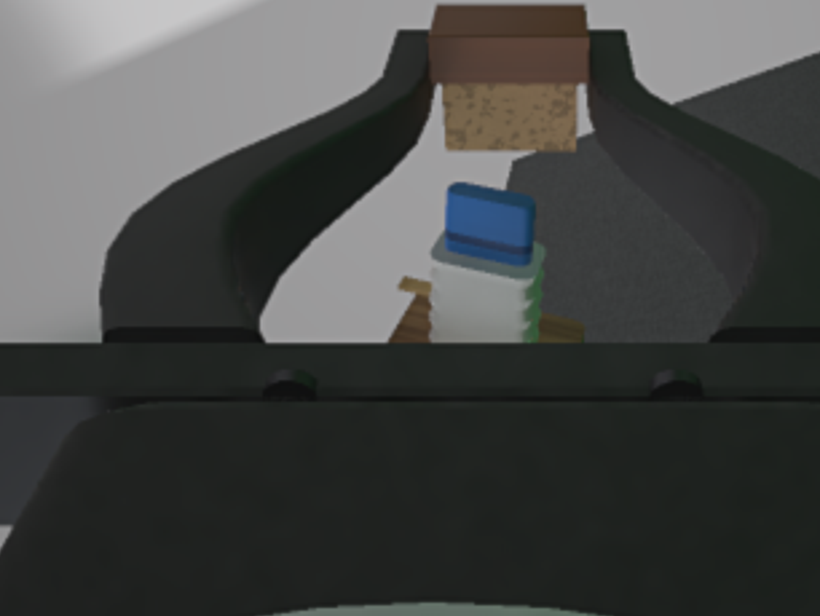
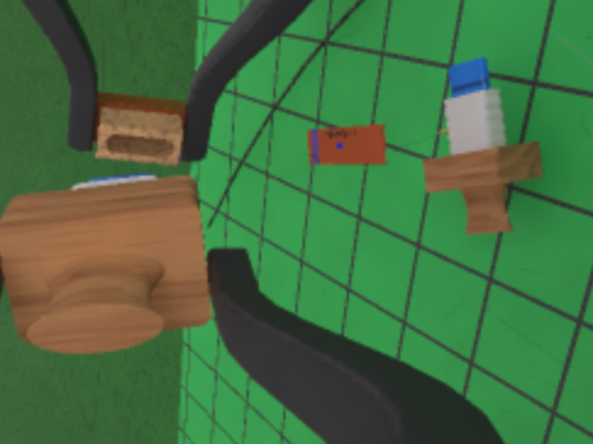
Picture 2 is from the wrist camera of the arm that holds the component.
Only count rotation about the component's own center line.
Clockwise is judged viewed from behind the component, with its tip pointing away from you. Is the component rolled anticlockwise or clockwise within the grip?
Anticlockwise
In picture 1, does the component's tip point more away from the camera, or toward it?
Toward
